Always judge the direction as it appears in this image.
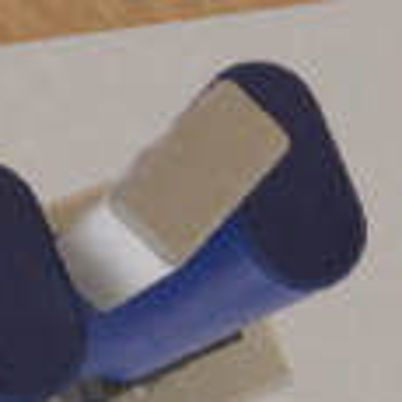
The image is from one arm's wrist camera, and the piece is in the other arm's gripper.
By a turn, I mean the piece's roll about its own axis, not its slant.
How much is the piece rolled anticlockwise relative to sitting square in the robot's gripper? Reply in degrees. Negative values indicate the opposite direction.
+25
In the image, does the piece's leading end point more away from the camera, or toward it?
Toward
